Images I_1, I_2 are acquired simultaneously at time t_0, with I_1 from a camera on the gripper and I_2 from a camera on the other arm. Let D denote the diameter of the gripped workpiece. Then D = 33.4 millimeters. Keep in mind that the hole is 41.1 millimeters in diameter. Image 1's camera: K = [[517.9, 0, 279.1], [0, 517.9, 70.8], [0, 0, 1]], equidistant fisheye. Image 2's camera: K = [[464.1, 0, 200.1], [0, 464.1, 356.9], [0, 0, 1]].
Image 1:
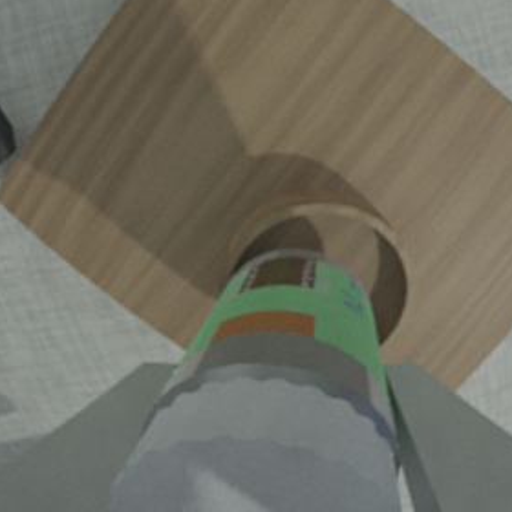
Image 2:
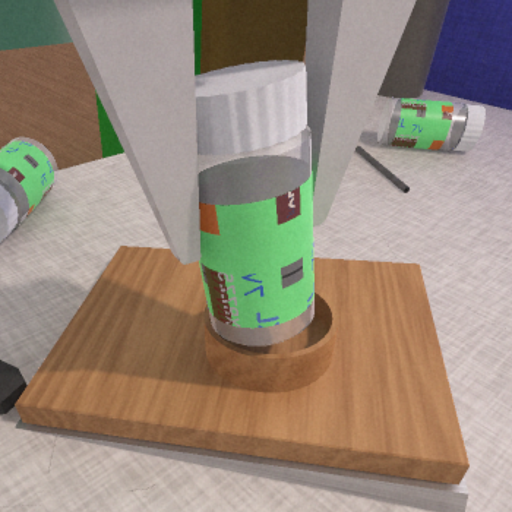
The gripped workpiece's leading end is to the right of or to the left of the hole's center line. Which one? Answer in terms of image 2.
left
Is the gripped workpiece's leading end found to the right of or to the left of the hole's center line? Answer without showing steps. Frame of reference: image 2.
left
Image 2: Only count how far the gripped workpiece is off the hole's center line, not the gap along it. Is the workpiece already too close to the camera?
Yes
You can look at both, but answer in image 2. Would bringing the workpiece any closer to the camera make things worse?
Yes
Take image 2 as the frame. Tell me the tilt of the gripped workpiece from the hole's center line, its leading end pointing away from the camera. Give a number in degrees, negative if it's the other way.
-1.2
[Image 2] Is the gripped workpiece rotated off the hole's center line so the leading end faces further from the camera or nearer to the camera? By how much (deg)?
nearer, 1.2°
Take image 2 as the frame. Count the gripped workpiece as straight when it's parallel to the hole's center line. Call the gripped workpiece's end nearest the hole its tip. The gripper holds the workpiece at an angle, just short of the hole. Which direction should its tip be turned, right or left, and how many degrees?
Left, 7.2 degrees
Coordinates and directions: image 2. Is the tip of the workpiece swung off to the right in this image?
Yes.
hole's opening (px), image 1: x=319, y=297
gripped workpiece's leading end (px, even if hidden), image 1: x=295, y=316
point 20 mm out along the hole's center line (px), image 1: x=326, y=341
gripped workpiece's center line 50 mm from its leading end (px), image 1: x=271, y=448
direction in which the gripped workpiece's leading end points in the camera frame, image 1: [0.09, 0.08, 0.99]
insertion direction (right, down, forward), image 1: [0.00, -0.01, 1.00]
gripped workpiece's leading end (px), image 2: x=262, y=317
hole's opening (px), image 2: x=270, y=313
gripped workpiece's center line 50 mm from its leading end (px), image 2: x=245, y=161
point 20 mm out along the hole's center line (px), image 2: x=273, y=261
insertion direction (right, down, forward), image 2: [0.05, 0.74, 0.67]
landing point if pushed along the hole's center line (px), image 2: x=261, y=323
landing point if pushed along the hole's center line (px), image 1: x=295, y=311
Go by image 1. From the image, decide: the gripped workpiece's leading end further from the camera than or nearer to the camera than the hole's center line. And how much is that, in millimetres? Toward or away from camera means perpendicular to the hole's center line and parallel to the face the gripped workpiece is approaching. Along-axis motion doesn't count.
further, 2.7 mm
